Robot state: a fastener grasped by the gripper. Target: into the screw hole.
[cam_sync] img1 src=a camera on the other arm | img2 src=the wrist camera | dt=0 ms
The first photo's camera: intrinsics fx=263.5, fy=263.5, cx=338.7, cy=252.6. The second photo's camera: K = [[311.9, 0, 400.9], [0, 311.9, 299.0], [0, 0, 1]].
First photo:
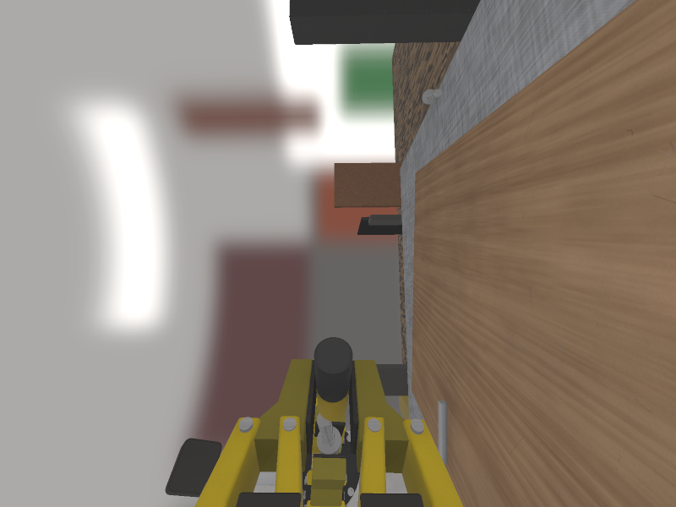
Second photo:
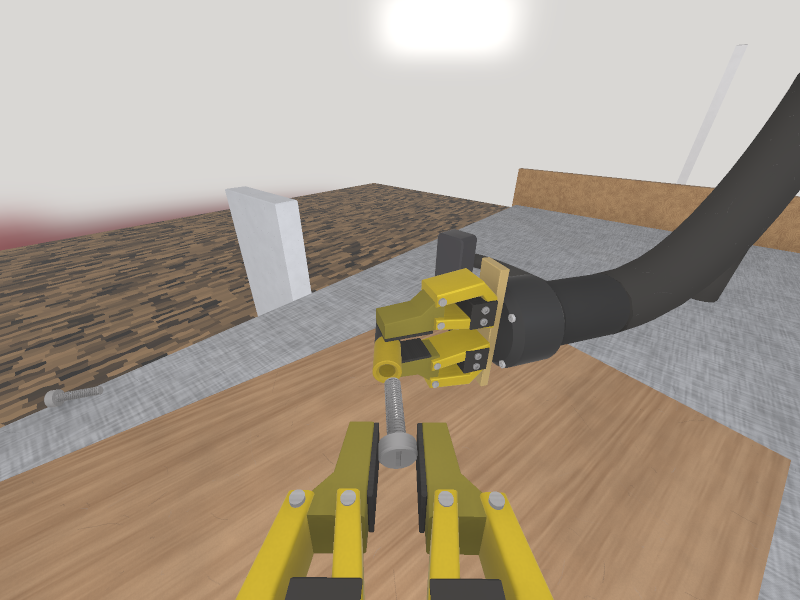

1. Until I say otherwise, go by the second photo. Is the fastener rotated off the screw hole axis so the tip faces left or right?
left
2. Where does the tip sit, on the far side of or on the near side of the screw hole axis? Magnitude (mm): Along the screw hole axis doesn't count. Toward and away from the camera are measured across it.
near side, 5 mm
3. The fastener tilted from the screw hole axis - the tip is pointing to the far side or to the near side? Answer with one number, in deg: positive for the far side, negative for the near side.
-5.3
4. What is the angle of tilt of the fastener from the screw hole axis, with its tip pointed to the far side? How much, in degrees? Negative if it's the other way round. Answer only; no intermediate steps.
-5.3
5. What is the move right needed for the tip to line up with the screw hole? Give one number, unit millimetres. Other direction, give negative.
-3
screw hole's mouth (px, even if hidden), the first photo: (332, 404)
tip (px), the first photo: (323, 418)
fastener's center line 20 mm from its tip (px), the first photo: (327, 432)
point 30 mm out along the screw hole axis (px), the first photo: (332, 424)
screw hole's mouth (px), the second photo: (387, 372)
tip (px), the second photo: (392, 382)
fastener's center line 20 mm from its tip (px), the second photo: (395, 418)
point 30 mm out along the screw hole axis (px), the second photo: (386, 419)
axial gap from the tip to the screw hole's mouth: 13 mm
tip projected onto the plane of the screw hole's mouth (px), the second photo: (392, 365)
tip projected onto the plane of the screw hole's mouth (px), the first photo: (323, 410)
